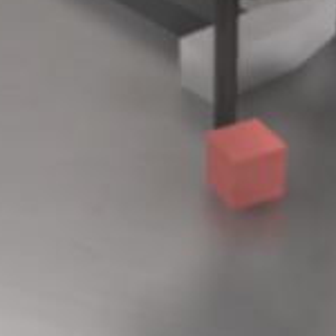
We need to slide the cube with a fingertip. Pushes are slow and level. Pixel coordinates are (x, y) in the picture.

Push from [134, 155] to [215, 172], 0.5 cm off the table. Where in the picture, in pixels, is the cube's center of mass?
[244, 163]

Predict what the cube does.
It slides along with almost no turn.
